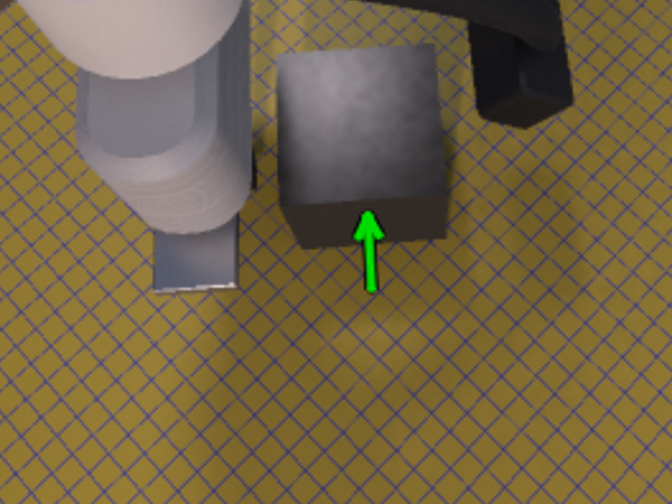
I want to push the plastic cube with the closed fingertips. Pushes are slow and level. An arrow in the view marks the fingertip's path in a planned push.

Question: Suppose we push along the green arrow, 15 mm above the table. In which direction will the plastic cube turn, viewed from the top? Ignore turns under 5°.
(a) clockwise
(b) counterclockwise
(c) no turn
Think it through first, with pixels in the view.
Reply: The push goes from [371, 288] to [367, 215].
In the view, it goes mostly up.
The center of mass is at [365, 150]. Projected to the push's height, it's at [368, 163].
The push's line passes through the center of mass.
Pushing up, through the center of mass, slides it with almost no turn.
Answer: c
